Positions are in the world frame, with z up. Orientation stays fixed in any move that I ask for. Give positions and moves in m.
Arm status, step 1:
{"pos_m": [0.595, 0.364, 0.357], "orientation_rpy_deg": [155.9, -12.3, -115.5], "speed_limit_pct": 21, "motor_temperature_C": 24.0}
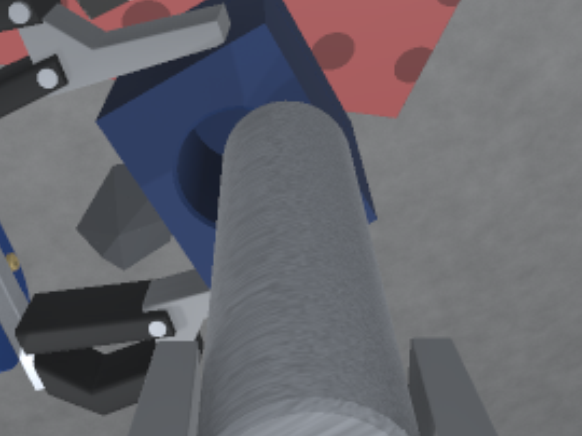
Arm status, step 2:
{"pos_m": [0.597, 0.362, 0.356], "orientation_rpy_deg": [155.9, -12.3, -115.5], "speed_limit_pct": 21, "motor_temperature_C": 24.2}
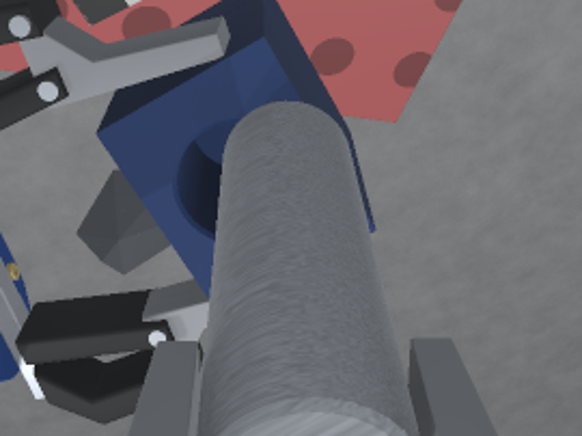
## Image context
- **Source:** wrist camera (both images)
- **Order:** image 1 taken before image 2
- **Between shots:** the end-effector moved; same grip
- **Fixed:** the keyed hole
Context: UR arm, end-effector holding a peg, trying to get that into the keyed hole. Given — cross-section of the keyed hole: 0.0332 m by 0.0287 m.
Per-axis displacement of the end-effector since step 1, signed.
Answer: [0.002, -0.002, -0.001]
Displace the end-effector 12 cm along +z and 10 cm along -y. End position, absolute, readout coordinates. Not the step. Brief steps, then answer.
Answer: Now at [0.597, 0.362, 0.356]
Move by [0.000, -0.100, 0.120]
x: 0.597 + 0.000 = 0.597
y: 0.362 - 0.100 = 0.262
z: 0.356 + 0.120 = 0.476
Answer: [0.597, 0.262, 0.476]
